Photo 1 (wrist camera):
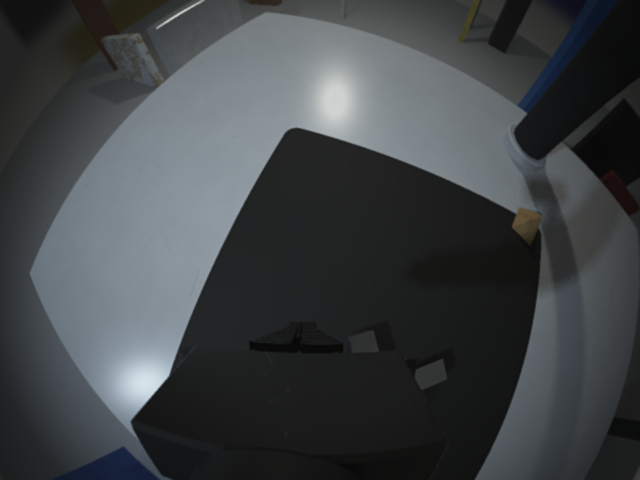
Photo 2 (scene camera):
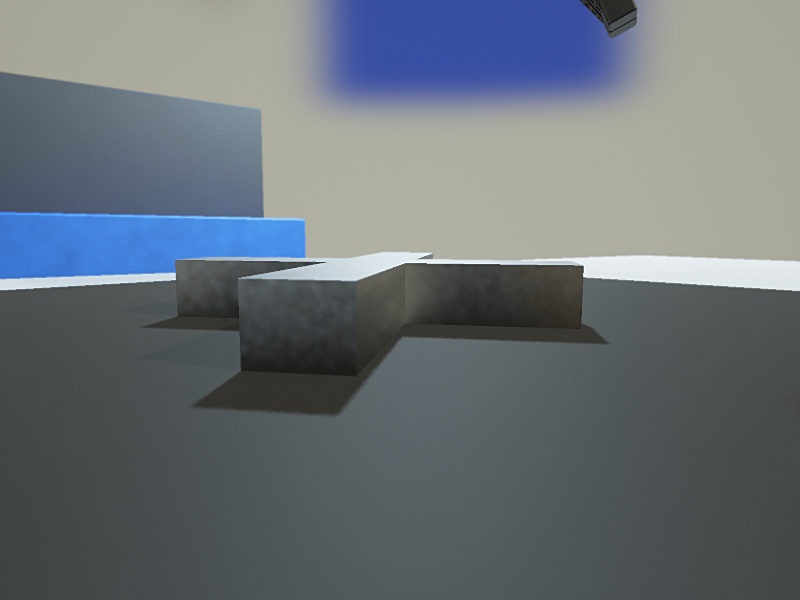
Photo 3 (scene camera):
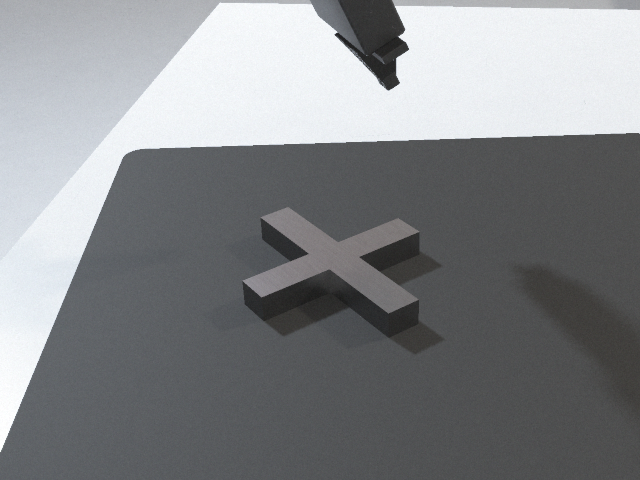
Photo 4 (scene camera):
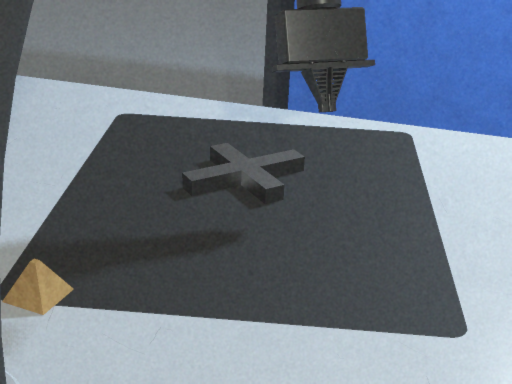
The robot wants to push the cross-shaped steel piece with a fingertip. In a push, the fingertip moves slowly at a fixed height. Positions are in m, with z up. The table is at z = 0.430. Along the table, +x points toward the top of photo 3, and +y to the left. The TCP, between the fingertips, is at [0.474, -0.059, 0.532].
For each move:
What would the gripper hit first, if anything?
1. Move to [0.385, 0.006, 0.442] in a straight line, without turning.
The cross-shaped steel piece
